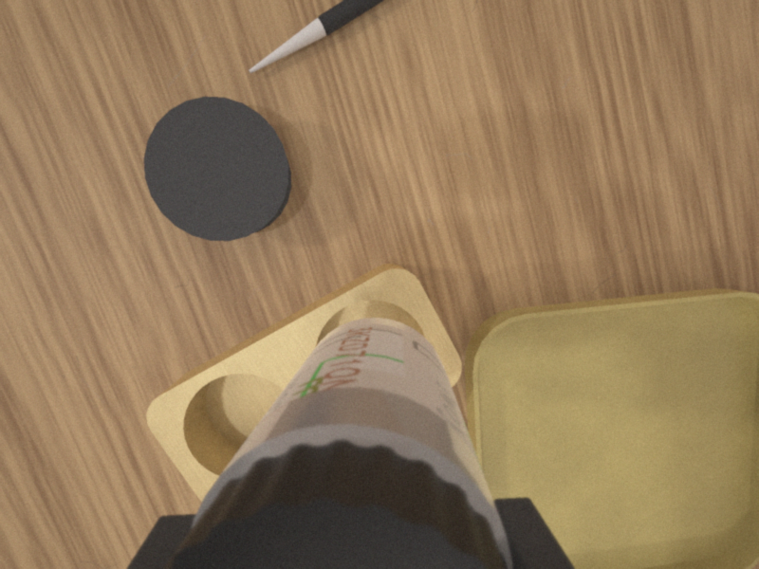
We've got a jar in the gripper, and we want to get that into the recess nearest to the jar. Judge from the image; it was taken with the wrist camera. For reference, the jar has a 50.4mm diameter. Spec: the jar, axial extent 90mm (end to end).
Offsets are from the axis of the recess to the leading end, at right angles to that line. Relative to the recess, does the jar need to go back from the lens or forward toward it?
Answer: Back from the lens, 2 mm.
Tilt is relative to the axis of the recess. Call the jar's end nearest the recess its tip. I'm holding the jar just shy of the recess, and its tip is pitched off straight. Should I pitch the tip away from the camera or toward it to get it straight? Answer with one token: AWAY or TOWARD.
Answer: TOWARD
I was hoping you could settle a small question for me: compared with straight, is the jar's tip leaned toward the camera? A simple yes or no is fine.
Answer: No
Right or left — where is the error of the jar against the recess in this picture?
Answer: Left
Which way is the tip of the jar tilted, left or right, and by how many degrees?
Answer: Right, 6.7 degrees
